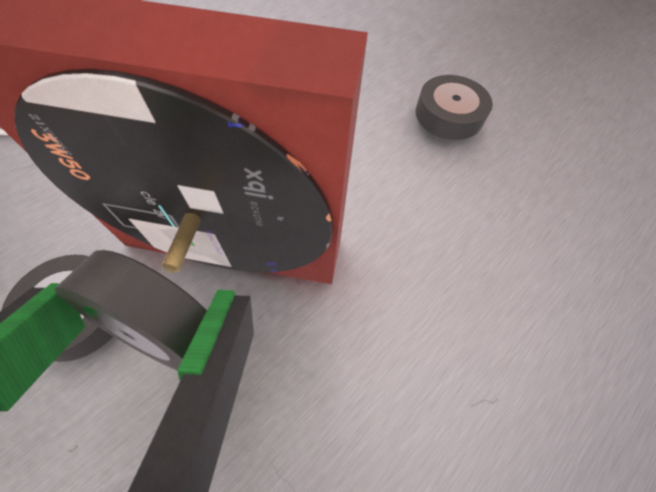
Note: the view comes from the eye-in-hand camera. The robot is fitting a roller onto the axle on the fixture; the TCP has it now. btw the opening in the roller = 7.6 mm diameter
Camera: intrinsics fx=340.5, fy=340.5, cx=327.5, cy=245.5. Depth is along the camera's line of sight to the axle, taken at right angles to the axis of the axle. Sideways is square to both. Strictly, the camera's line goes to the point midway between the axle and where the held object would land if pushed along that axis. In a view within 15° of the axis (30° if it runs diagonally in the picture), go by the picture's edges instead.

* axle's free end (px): (169, 270)
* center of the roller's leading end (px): (159, 297)
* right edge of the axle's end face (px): (174, 272)
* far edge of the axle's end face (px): (168, 272)
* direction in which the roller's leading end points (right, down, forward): [0.40, -0.72, 0.57]
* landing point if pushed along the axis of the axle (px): (171, 269)
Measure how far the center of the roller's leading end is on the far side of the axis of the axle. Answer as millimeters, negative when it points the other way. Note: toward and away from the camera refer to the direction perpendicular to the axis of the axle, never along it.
-3
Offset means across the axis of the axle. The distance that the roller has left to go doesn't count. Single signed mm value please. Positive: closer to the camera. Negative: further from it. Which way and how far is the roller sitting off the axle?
3
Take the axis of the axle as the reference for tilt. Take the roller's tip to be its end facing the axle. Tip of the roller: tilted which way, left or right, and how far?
16° to the right
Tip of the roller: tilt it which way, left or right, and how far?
16° to the left
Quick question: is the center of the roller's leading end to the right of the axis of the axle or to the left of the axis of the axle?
right
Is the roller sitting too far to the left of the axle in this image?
No
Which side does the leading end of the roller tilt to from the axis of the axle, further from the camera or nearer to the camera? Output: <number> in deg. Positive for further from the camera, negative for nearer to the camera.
1
